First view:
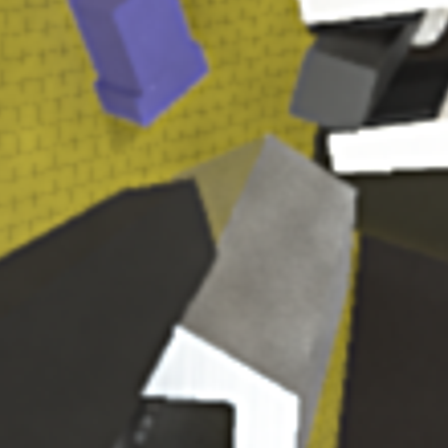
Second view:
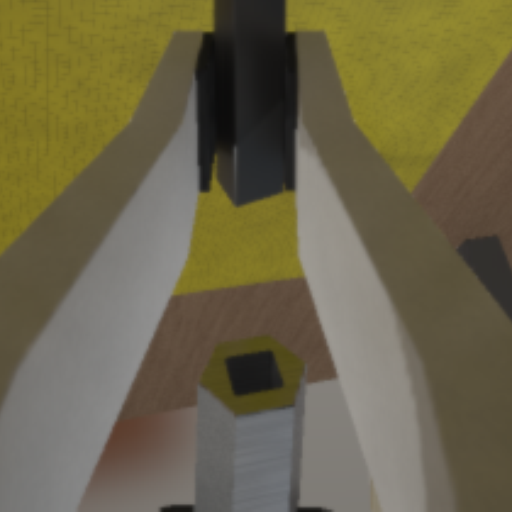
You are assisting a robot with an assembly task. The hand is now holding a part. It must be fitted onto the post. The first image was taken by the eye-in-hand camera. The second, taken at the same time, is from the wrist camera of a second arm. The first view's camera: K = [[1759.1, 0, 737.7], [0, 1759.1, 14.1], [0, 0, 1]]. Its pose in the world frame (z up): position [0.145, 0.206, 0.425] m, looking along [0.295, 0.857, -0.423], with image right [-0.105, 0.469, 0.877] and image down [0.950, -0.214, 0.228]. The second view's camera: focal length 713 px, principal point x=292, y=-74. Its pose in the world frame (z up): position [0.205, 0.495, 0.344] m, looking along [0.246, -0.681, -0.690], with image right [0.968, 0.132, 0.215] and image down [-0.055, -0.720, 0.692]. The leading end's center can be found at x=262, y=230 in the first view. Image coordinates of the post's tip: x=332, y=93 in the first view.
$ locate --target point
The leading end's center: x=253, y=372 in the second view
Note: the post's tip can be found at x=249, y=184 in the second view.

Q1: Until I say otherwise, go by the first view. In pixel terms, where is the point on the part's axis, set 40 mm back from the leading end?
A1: x=191, y=403

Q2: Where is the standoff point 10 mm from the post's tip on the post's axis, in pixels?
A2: x=313, y=120

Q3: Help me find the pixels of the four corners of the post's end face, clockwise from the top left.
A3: x=306, y=48, x=377, y=71, x=358, y=137, x=286, y=114

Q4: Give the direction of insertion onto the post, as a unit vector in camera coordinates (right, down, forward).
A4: [0.01, -0.30, 0.96]

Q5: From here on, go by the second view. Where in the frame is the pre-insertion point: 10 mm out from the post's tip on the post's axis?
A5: x=249, y=231

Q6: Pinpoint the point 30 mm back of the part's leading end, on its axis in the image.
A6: x=248, y=504

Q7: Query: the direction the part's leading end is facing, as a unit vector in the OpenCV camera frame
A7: [0.05, -0.99, -0.16]

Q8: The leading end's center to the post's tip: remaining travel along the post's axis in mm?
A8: 41 mm

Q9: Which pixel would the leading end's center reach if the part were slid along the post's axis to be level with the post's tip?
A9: x=254, y=190

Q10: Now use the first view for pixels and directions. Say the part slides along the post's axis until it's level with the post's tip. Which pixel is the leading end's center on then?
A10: x=346, y=98

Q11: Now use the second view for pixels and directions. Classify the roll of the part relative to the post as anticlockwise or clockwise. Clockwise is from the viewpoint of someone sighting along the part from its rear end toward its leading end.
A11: anticlockwise

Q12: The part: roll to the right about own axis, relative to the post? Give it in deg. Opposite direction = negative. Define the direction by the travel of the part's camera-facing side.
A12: -12

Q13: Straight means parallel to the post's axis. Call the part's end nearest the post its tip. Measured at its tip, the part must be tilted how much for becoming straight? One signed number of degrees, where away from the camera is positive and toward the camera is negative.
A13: -7°

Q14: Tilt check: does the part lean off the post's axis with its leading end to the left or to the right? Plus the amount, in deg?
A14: right, 2 degrees

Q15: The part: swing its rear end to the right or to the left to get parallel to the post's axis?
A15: right

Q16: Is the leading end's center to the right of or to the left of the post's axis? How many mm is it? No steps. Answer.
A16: right, 1 mm

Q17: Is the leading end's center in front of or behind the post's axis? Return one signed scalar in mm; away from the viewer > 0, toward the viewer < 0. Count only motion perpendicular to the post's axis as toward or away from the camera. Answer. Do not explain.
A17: -2

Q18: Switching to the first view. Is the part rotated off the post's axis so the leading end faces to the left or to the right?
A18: left

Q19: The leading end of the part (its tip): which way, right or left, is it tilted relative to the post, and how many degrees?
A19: Left, 7°
